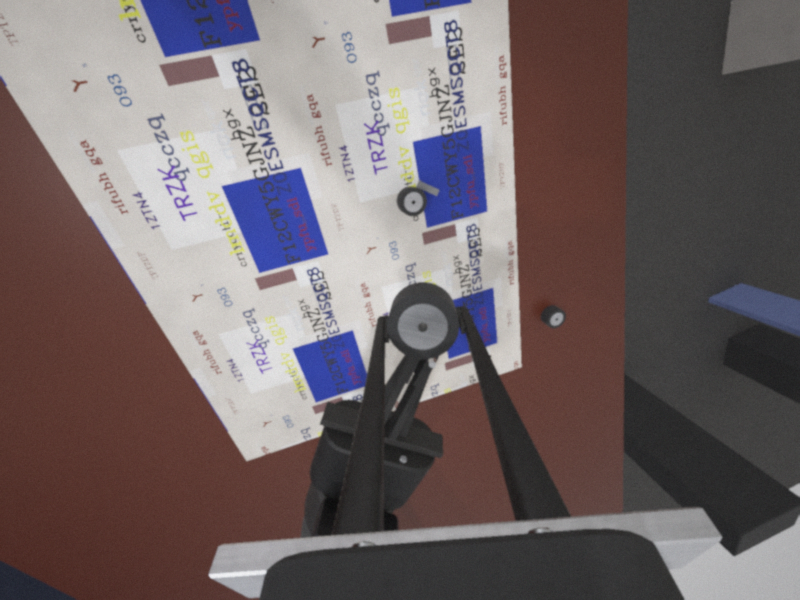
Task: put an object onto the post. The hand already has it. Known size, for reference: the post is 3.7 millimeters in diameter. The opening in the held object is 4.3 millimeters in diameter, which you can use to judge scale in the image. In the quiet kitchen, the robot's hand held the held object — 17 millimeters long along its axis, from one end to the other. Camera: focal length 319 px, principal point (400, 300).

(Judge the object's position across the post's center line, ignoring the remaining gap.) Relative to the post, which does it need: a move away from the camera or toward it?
away
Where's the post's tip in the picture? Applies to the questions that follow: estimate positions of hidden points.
(432, 364)
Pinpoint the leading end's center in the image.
(422, 312)
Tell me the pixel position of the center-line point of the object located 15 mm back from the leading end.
(422, 325)
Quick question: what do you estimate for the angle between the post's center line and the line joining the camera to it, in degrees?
31.5 degrees
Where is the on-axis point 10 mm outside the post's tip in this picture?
(433, 376)
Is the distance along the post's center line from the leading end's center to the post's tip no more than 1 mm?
Yes
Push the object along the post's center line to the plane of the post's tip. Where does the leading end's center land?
(422, 312)
